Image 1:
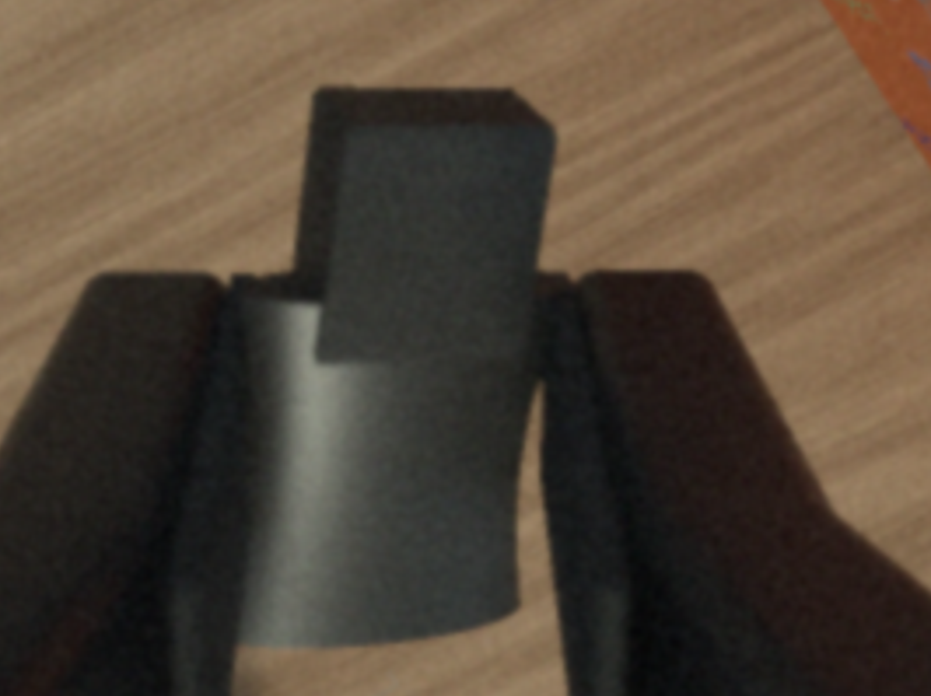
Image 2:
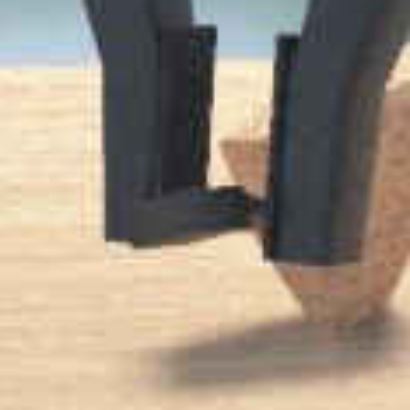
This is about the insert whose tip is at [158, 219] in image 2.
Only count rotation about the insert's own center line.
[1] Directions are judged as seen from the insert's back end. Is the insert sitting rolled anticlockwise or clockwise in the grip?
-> clockwise

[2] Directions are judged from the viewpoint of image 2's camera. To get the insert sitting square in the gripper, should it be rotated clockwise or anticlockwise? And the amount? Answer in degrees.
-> 19° clockwise

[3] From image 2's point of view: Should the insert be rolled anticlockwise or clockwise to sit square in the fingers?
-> clockwise
